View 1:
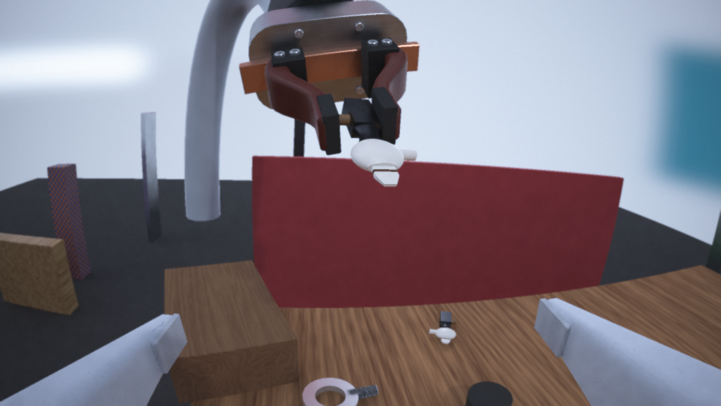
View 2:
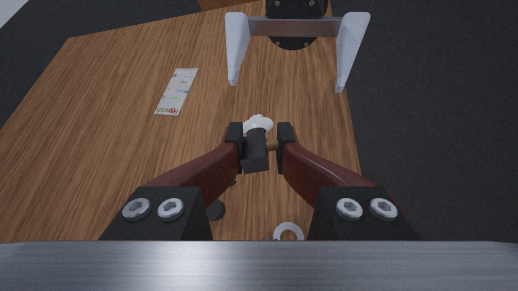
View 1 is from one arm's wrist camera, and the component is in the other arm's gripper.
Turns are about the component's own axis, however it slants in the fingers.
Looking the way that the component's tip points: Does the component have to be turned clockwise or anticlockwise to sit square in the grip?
Clockwise
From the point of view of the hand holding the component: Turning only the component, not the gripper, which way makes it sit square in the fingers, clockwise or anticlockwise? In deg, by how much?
13 degrees clockwise
